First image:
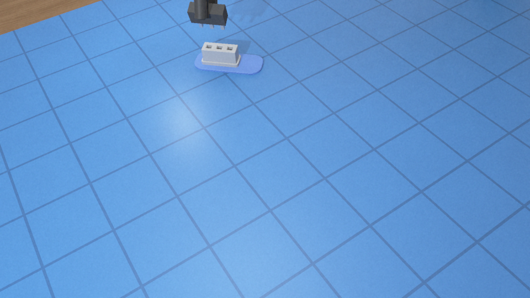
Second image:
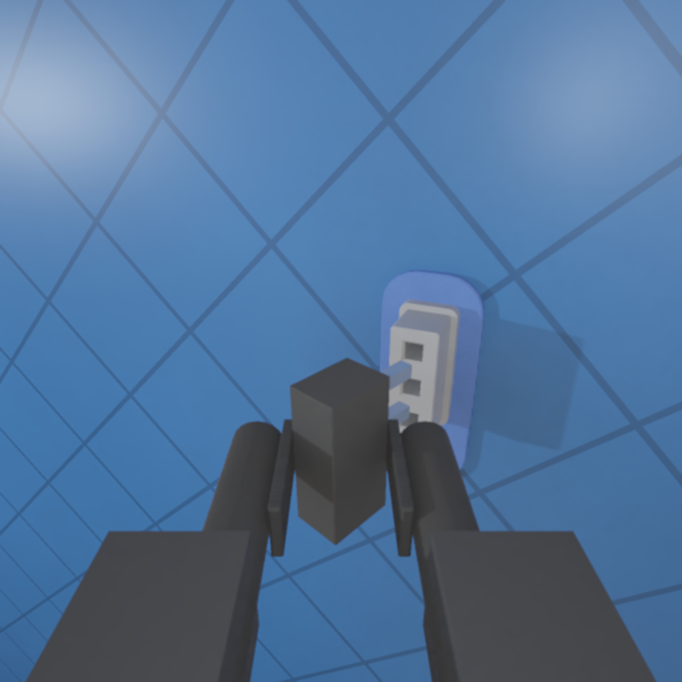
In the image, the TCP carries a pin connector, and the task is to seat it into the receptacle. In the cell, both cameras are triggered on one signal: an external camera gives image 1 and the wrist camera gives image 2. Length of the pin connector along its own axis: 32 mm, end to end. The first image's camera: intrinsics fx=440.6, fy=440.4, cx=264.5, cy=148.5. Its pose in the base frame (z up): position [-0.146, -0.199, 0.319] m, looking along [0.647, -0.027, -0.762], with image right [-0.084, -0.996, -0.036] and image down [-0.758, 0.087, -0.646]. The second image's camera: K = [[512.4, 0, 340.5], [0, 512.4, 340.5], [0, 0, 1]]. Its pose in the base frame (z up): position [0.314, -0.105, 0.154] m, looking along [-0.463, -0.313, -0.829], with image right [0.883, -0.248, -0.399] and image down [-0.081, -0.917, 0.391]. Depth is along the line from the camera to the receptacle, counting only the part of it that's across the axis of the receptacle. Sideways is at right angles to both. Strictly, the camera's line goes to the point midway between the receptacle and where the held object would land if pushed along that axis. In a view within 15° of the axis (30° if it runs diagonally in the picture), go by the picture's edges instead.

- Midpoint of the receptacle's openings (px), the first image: (219, 47)
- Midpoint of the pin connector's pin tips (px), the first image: (212, 27)
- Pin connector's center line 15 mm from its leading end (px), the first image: (209, 18)
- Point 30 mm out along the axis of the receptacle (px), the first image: (216, 23)
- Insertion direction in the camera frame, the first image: [0.04, 0.65, 0.76]
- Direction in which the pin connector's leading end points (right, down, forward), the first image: [0.08, 0.34, 0.94]
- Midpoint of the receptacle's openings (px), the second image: (410, 388)
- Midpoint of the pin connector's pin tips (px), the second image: (404, 409)
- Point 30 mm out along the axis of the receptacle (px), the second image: (377, 442)
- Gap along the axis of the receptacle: 22 mm
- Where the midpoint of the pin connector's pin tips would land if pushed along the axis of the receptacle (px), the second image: (426, 371)
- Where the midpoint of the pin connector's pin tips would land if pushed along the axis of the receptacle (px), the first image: (214, 44)
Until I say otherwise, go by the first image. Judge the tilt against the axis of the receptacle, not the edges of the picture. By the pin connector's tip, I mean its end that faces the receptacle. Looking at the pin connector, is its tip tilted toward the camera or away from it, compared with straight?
away
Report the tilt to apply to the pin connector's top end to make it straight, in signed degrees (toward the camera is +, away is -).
-19.9°
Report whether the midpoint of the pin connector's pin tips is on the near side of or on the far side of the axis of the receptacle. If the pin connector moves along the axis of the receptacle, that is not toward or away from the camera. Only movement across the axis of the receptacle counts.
Far side
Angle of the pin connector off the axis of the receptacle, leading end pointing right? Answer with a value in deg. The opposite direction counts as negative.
6.0
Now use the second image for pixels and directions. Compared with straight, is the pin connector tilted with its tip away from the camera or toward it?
It's tilted with its tip toward the camera.
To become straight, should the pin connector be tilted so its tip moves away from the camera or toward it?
It should be tilted so its tip moves away from the camera.
